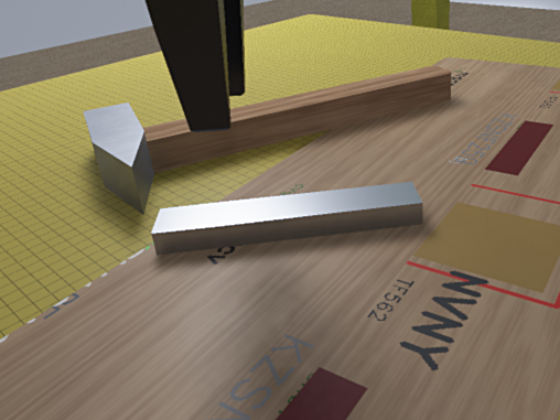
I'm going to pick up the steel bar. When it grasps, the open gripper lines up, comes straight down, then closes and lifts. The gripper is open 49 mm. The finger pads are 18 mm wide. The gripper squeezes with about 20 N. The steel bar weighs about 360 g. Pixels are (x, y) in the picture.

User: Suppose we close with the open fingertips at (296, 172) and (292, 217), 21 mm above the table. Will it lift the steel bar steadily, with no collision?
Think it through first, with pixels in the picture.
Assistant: Way in: clear.
Between the pads: nothing. They close 8 mm short of it.
Answer: No
